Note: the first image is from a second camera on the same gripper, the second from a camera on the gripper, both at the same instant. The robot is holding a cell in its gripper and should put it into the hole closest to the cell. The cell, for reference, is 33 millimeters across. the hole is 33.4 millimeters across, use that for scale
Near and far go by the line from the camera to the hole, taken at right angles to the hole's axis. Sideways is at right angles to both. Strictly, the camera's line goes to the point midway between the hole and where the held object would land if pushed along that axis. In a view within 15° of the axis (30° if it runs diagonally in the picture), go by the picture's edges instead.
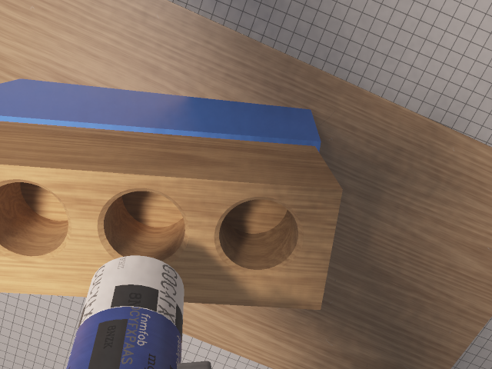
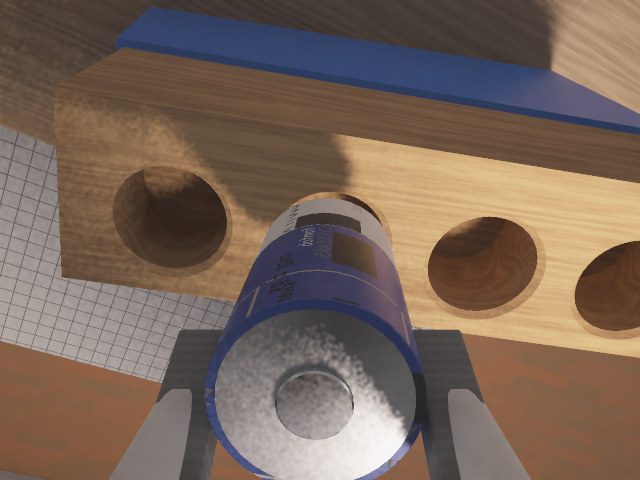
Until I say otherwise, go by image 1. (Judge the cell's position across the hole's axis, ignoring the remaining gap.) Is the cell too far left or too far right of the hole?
right
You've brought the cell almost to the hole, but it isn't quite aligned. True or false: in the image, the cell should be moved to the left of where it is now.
True
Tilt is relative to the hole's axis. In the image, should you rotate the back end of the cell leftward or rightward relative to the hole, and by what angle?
Leftward, 7°
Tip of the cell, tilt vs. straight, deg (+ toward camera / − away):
8°
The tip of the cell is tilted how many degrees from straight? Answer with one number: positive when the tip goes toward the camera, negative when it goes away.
+8°
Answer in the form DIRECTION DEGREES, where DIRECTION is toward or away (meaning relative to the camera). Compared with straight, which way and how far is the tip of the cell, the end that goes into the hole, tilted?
toward 8
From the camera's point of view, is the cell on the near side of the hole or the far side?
The far side.
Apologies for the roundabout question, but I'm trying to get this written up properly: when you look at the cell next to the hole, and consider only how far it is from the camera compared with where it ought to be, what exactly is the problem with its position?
It's too far from the camera
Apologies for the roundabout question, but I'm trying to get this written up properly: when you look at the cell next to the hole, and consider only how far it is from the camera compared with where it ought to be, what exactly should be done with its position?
Move it closer to the camera
